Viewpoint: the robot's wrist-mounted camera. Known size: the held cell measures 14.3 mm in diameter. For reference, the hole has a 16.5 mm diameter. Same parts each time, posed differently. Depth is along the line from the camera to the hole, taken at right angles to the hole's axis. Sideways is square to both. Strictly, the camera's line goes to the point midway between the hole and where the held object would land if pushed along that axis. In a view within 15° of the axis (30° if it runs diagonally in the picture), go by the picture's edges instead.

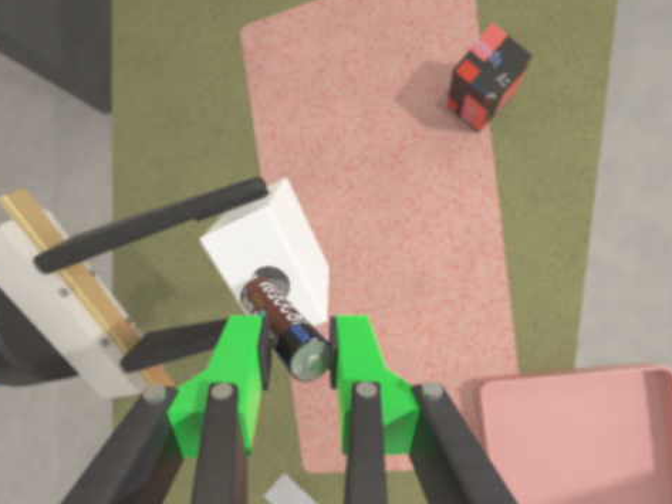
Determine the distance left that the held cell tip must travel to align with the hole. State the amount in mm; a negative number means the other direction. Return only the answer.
-3.1
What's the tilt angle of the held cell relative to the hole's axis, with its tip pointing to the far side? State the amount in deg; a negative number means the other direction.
13
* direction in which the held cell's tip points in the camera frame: [-0.44, -0.44, 0.78]

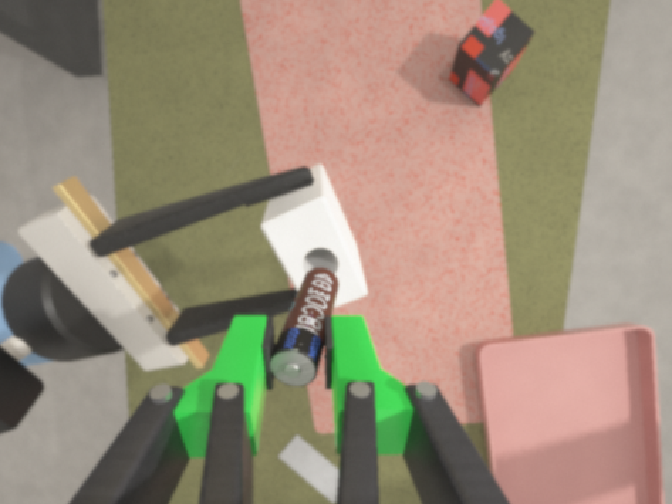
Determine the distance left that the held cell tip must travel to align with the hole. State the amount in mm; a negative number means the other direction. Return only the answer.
0.0
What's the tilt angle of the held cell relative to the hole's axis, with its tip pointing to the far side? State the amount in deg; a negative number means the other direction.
1
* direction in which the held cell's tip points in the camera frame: [0.16, -0.58, 0.80]
